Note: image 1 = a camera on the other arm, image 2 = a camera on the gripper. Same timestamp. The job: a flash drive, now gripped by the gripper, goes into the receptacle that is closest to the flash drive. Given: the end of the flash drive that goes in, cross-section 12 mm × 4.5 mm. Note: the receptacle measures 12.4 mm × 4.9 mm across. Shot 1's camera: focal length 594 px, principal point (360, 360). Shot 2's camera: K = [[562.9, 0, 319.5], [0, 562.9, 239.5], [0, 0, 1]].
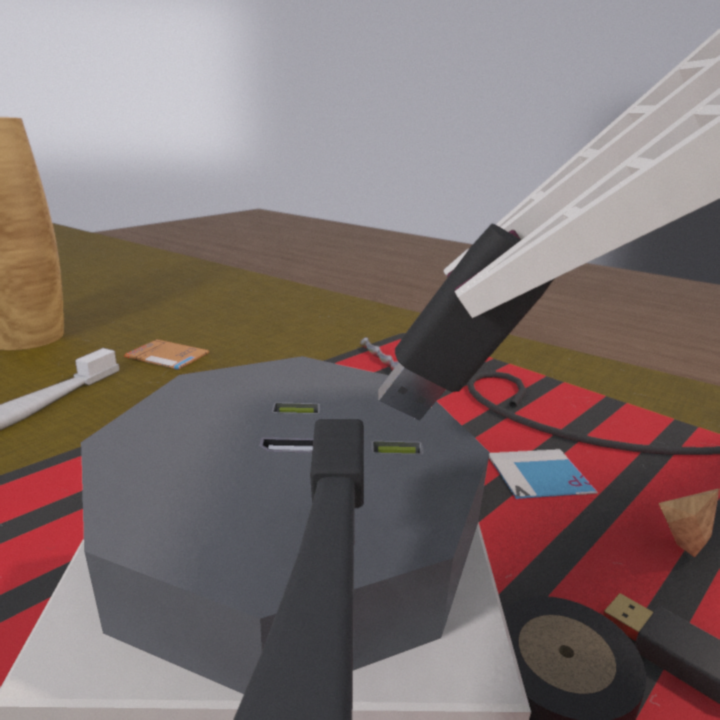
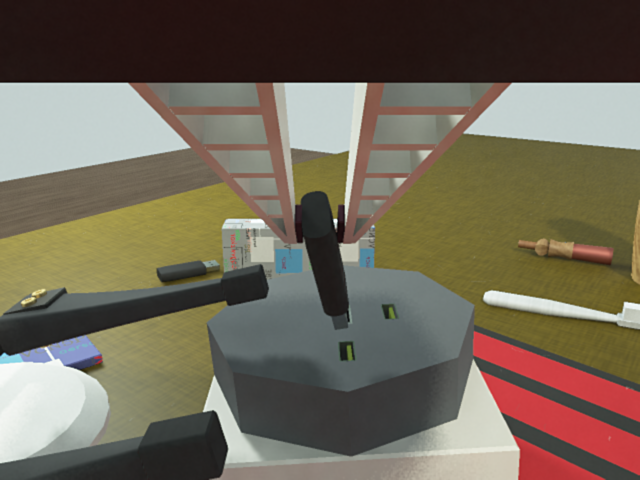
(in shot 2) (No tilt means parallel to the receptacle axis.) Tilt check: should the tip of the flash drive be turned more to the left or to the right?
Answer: left
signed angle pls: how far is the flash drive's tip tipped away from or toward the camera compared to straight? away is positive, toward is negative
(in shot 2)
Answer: +29°
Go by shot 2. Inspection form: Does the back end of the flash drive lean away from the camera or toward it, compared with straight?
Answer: The back end leans 29° toward the camera.
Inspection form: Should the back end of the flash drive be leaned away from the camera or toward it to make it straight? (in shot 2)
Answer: The back end should be leaned 29° away from the camera.
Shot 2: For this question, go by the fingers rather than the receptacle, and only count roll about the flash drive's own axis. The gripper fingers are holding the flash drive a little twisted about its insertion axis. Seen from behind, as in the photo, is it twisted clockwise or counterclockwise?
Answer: Counterclockwise
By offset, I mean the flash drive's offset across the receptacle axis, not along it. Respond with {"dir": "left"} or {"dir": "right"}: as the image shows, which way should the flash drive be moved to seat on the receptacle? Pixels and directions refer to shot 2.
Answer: {"dir": "right"}
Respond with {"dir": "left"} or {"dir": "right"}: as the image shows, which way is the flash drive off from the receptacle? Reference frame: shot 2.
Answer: {"dir": "left"}
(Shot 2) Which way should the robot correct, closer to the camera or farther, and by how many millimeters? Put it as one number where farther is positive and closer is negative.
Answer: -1 mm
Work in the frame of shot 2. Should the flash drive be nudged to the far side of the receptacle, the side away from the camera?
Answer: No
